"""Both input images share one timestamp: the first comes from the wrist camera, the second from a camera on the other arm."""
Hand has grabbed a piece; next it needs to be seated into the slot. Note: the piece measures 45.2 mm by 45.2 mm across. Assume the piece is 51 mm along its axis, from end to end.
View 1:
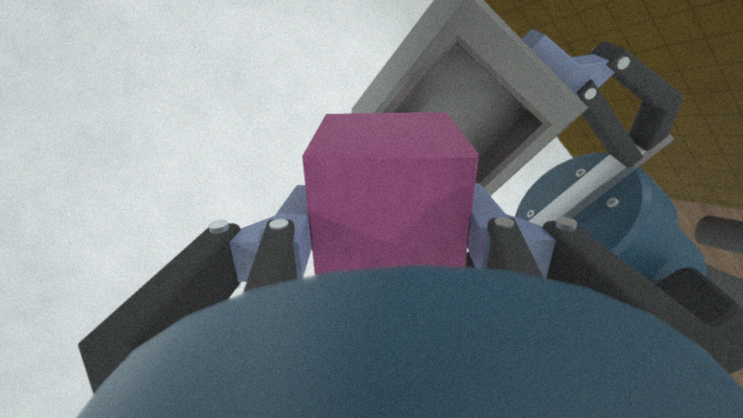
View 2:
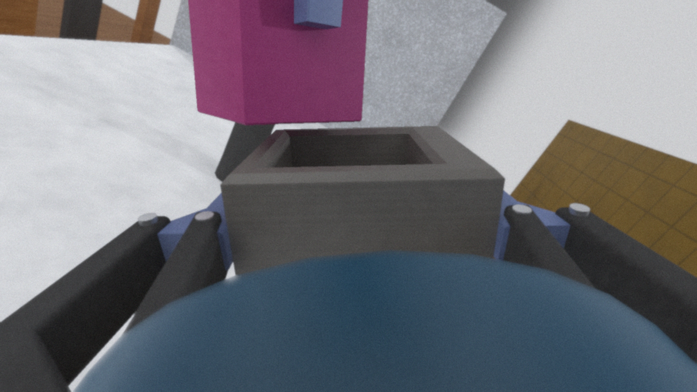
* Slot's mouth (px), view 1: (457, 135)
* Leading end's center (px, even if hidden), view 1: (385, 168)
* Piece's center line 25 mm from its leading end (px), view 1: (387, 194)
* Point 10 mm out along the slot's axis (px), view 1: (462, 145)
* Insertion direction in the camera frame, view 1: [0.00, -0.53, 0.85]
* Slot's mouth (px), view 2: (349, 143)
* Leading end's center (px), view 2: (277, 117)
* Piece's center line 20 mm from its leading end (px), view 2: (277, 60)
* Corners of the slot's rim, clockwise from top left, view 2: (289, 131), (408, 128), (438, 161), (260, 165)
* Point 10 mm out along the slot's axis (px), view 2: (348, 114)
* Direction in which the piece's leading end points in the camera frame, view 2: [-0.05, 0.95, 0.30]
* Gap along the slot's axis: 7.2 mm
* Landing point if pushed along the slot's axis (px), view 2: (279, 136)
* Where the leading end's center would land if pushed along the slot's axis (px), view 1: (385, 161)
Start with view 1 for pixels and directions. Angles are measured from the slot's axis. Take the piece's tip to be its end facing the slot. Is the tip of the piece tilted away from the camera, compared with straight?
Yes
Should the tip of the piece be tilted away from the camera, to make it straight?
No
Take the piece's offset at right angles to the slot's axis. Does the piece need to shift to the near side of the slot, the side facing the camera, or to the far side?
near
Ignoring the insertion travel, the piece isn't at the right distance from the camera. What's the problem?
It's too far from the camera.
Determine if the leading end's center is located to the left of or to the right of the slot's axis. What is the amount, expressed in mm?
31.2 mm left
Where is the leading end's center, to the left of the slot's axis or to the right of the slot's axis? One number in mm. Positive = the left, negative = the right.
31.2
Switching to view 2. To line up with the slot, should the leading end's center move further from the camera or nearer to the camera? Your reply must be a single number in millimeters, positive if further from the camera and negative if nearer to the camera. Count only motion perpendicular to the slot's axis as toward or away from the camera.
-18.7
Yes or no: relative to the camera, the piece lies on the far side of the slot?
Yes
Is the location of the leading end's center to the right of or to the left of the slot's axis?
Left
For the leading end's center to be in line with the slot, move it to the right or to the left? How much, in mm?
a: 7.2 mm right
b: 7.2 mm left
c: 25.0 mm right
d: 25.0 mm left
c
